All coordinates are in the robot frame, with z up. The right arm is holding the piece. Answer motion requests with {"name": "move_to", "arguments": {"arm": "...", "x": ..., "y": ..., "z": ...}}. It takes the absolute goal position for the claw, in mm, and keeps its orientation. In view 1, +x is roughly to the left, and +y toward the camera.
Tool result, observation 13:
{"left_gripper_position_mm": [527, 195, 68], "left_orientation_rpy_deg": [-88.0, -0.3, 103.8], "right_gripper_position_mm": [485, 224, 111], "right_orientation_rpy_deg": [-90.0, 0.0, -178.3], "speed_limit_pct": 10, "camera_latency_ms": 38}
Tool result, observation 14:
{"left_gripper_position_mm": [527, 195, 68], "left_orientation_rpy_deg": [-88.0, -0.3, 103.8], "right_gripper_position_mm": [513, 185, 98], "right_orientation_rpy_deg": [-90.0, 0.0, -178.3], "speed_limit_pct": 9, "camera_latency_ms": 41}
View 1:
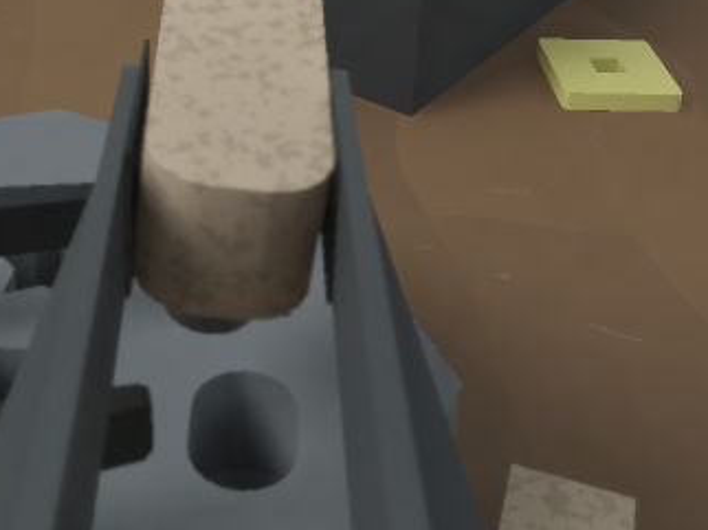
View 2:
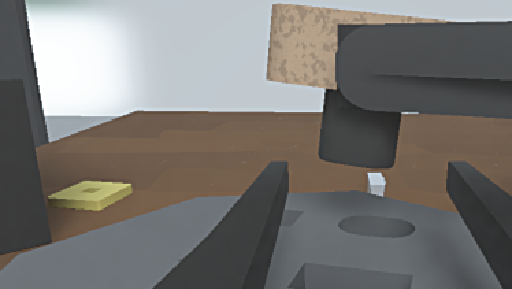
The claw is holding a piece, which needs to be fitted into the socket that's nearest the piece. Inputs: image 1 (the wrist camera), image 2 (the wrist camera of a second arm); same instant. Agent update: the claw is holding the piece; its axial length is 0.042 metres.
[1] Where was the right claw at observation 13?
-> [485, 224, 111]

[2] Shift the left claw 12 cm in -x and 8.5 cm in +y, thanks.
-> {"name": "move_to", "arguments": {"arm": "left", "x": 407, "y": 280, "z": 68}}
